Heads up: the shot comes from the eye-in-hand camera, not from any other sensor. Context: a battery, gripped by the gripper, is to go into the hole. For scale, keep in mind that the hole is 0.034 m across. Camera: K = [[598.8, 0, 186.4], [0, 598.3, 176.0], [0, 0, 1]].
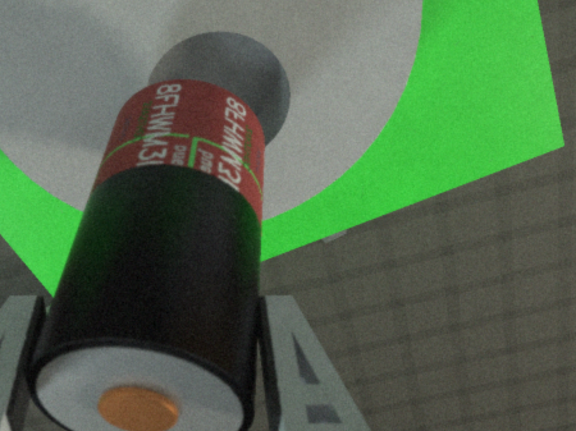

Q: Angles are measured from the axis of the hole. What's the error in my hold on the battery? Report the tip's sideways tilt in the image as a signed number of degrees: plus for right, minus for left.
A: 8°
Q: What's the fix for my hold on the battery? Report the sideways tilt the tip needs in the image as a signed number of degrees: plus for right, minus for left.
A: -8°
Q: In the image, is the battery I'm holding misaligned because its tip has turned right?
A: Yes
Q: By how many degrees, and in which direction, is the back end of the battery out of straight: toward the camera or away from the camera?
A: 9°, away from the camera
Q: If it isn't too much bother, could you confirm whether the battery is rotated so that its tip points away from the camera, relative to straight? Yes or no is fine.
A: No
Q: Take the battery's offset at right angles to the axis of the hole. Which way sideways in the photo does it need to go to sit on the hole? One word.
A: right
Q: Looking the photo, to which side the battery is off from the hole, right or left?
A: Left
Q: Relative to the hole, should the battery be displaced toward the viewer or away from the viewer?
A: Toward the viewer
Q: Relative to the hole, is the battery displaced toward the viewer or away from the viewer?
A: Away from the viewer
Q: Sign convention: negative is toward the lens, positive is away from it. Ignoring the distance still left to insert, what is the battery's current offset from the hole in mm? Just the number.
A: 3
